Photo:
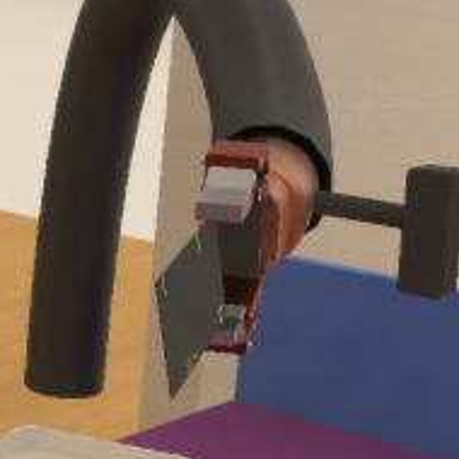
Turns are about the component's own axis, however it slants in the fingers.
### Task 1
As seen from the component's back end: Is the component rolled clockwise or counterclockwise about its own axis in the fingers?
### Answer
clockwise
